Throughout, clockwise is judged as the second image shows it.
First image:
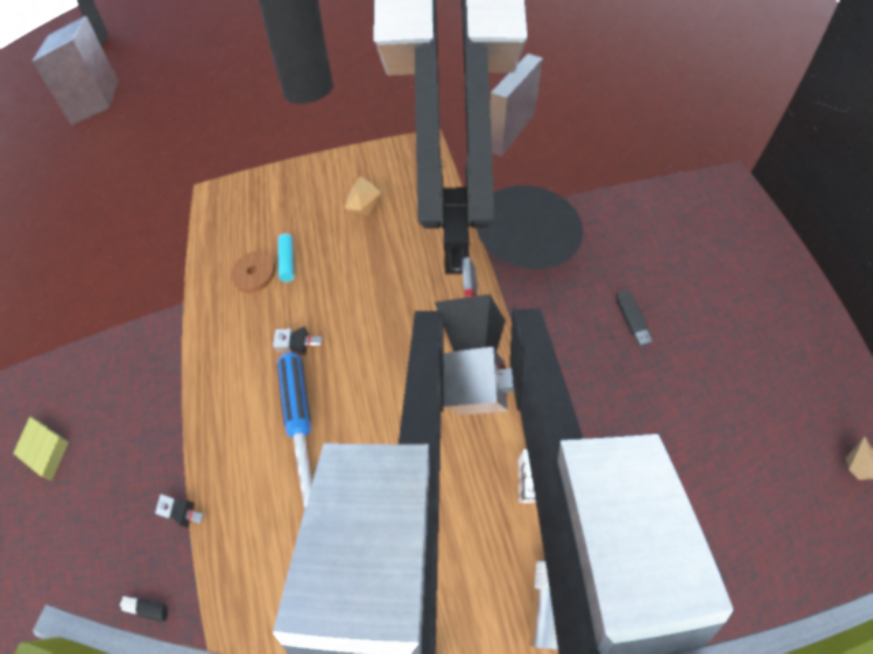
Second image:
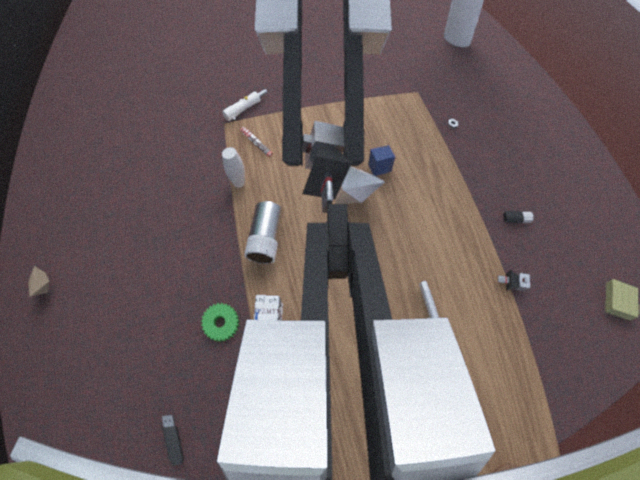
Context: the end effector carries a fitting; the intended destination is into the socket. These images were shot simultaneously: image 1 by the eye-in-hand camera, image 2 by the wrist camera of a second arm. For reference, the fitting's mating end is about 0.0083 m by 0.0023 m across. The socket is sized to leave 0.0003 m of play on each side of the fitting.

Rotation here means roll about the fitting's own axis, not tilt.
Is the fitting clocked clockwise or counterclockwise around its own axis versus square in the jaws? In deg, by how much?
clockwise, 15.6 degrees
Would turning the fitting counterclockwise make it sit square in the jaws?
yes
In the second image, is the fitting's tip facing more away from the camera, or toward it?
toward
